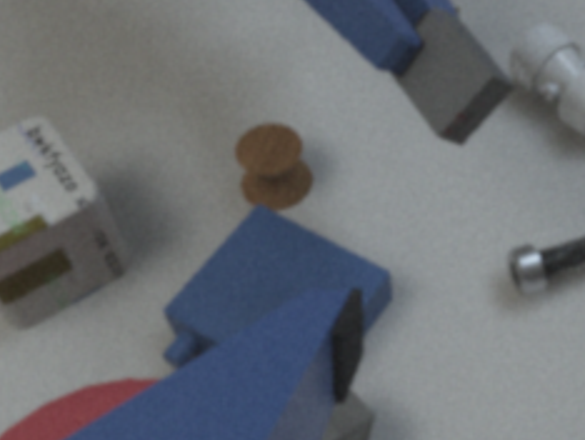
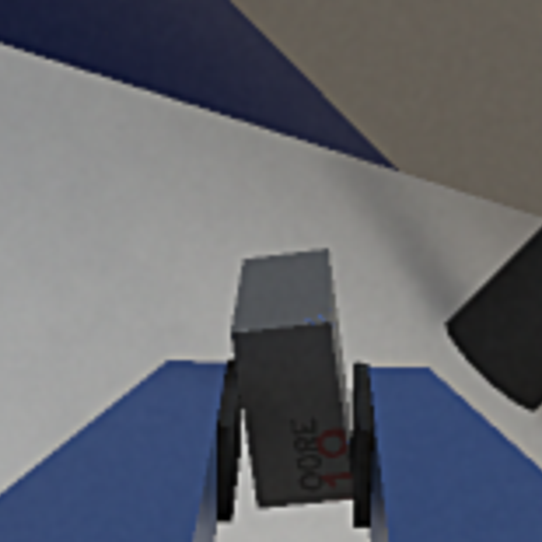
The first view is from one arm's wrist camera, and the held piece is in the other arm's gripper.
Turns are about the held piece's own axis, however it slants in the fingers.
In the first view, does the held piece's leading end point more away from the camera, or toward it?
toward
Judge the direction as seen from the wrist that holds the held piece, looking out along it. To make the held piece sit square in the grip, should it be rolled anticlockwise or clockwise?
clockwise
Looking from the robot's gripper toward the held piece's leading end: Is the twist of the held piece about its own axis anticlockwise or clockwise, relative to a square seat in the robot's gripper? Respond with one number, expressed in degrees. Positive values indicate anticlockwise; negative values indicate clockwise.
9
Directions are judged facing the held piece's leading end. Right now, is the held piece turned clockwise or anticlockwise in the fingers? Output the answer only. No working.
clockwise
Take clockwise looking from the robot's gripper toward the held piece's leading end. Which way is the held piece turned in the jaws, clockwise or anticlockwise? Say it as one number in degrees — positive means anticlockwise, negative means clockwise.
9
